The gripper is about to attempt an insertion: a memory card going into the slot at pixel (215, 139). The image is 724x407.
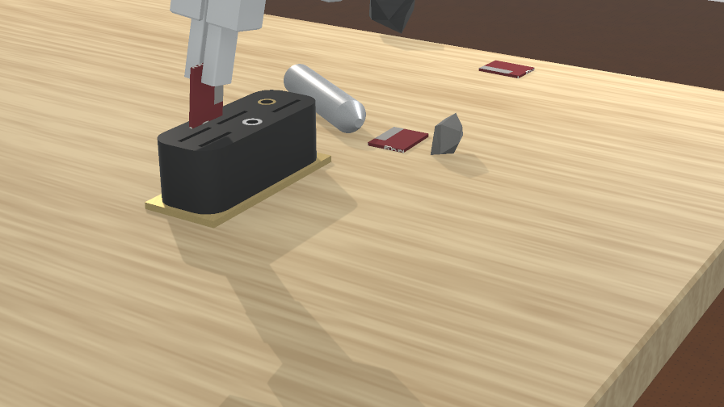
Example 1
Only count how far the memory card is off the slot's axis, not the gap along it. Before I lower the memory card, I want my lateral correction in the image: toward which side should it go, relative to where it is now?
The right.

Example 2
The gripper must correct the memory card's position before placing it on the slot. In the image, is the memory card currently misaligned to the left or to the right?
To the left

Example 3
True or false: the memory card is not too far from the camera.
False

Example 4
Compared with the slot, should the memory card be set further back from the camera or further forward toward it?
Further forward

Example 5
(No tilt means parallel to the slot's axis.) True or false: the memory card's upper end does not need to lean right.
true

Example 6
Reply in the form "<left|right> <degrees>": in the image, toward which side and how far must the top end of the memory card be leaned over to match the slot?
left 5

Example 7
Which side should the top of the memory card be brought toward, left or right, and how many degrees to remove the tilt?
Left, 5°

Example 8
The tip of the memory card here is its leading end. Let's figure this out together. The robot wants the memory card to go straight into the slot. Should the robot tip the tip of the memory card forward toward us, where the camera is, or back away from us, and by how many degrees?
Forward toward us, 4 degrees.

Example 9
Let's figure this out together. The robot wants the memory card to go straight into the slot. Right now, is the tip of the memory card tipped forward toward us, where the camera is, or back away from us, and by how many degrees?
Back away from us, 4 degrees.
